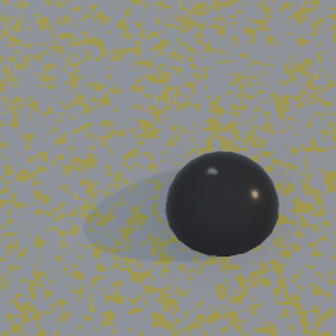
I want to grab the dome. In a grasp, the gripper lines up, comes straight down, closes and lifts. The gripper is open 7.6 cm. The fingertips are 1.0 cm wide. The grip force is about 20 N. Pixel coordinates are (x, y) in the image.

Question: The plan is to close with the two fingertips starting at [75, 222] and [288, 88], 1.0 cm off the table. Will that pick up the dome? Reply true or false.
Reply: false
